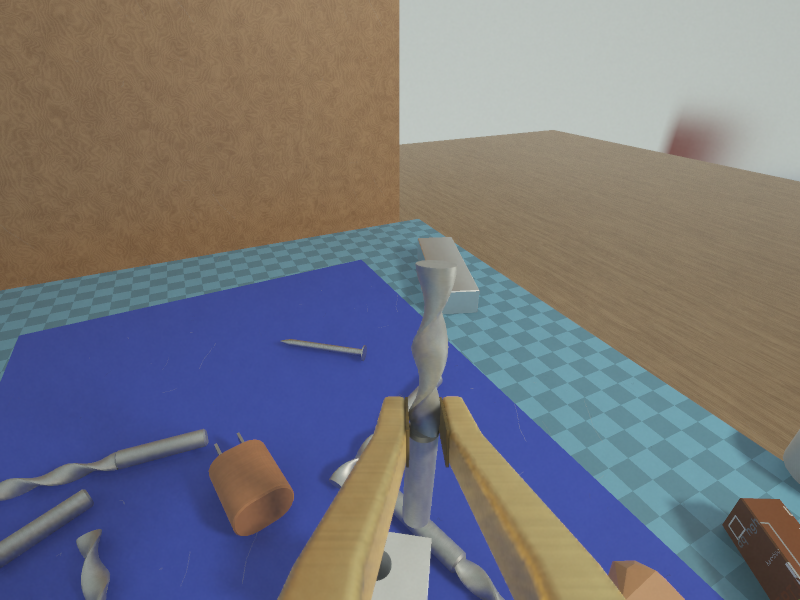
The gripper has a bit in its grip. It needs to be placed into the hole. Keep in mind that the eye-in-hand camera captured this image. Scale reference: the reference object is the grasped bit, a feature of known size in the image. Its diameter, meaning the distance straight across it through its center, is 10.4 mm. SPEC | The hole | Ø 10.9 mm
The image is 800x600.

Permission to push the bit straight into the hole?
Not yet. Move the bit 15 mm to the left and 13 mm nearer to the camera. Then push it straight in.
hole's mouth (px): (376, 564)
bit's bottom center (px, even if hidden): (416, 516)
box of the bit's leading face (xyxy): [404, 506, 427, 527]
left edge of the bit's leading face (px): (404, 516)
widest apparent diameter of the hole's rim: 32 px
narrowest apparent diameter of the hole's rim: 30 px
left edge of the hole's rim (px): (361, 564)
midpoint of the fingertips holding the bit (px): (423, 412)
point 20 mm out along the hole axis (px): (374, 532)
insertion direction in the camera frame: [0.00, 0.86, 0.51]
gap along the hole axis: 9 mm
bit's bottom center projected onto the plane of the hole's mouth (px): (415, 529)
